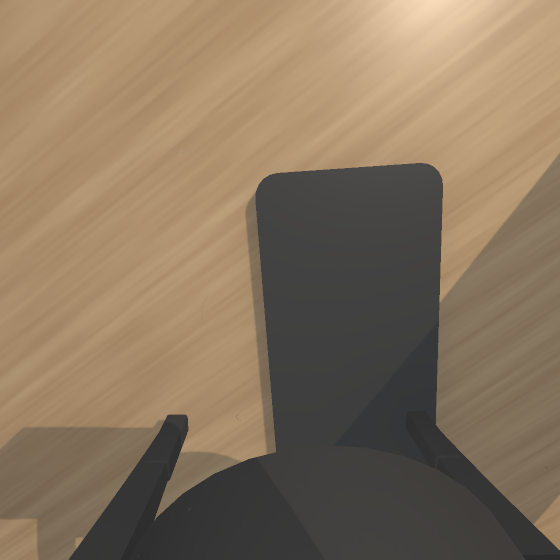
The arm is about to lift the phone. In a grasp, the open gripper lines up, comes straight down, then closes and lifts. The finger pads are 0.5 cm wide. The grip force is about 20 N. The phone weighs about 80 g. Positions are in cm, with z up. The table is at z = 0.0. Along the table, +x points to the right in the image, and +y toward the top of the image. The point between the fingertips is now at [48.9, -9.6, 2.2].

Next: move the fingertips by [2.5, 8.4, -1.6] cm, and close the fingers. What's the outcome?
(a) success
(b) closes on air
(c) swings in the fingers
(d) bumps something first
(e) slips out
a
